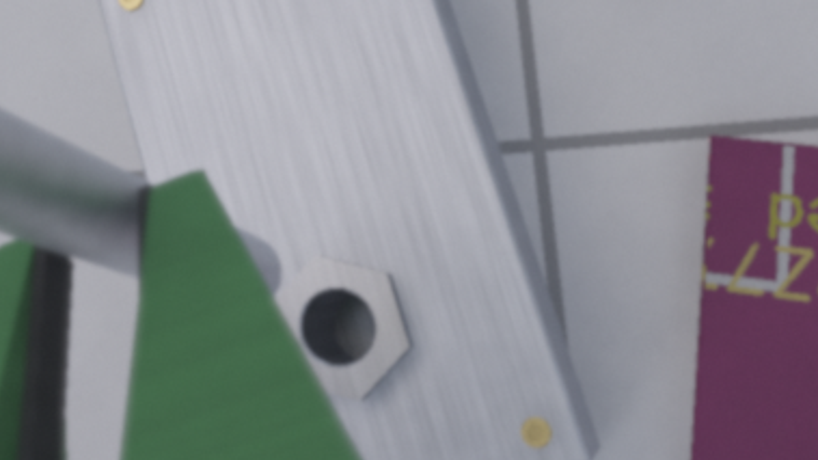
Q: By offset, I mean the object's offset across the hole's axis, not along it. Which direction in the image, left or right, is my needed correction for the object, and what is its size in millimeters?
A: Right, 2.0 mm

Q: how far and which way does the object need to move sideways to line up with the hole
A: 2.0 mm right

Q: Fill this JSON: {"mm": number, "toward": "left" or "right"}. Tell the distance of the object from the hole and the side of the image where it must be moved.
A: {"mm": 2.0, "toward": "right"}

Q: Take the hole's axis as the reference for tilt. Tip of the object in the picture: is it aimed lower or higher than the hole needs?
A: lower

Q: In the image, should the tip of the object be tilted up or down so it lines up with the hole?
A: up

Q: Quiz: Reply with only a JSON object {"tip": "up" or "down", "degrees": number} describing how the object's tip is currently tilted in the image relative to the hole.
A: {"tip": "down", "degrees": 4}

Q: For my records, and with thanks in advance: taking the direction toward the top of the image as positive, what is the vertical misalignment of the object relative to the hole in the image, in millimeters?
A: +5.9 mm

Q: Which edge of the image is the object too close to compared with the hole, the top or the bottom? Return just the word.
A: top
